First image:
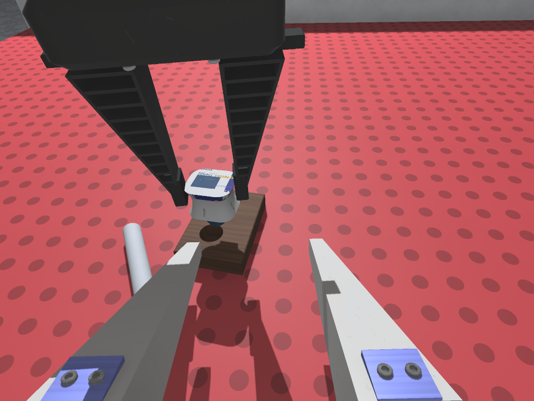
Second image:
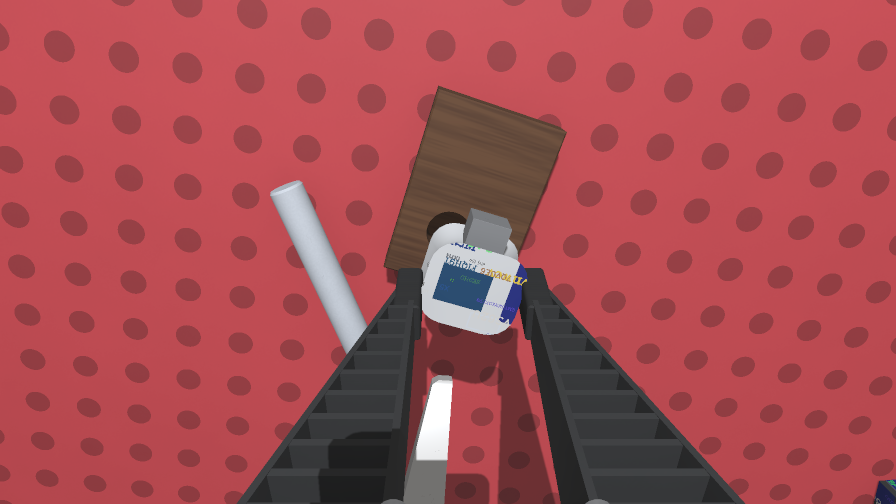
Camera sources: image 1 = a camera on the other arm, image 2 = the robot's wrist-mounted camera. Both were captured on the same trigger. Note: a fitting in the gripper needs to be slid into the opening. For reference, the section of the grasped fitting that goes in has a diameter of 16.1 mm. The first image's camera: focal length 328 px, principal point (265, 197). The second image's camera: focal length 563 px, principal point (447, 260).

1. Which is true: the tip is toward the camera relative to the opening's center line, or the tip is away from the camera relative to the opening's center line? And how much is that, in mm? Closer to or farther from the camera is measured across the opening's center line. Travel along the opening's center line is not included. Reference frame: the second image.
away, 4 mm
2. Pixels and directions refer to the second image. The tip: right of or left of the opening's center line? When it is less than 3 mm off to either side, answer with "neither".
right
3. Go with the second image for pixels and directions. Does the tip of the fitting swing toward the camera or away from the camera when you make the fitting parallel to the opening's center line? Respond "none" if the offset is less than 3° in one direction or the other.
none
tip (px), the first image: (217, 220)
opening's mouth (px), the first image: (211, 232)
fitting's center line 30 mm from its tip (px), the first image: (211, 188)
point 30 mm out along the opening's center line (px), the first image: (205, 204)
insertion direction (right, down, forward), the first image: [0.03, 0.75, 0.67]
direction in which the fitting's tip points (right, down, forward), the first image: [0.03, 0.77, 0.64]
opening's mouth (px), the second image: (448, 233)
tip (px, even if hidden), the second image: (467, 254)
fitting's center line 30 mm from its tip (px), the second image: (472, 284)
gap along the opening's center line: 16 mm
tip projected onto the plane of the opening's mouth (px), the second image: (465, 240)
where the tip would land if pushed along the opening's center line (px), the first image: (220, 235)
